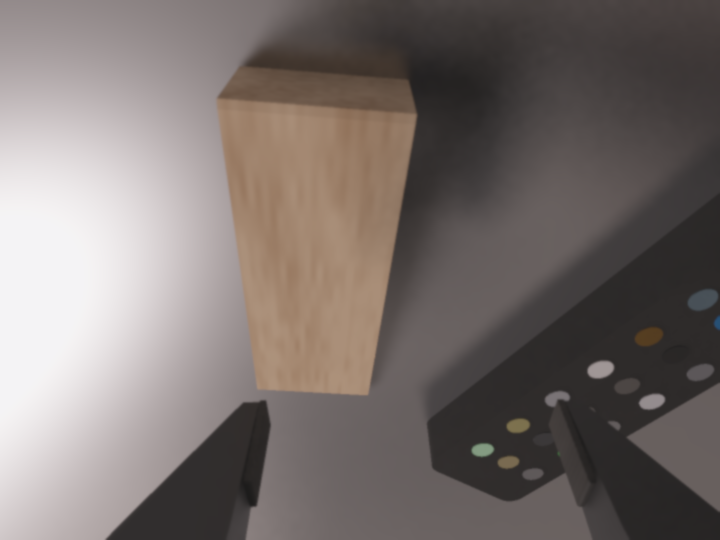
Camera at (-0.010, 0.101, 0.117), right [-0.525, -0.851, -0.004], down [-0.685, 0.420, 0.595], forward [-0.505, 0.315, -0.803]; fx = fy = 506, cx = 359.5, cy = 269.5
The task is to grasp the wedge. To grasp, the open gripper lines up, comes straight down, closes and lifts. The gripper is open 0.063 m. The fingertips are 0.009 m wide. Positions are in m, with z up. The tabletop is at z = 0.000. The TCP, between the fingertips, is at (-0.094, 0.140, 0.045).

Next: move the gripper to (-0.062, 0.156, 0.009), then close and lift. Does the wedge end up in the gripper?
Yes.

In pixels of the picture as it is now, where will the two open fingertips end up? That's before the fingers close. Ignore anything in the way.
(163, 251) and (408, 250)

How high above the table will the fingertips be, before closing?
0.009 m
